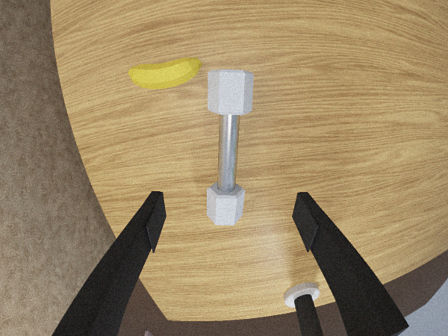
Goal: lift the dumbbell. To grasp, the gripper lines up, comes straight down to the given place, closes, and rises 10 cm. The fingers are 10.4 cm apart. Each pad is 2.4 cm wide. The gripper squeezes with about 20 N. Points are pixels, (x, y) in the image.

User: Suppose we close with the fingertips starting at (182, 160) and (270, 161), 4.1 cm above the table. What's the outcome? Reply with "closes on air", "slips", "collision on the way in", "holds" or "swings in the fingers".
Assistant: closes on air
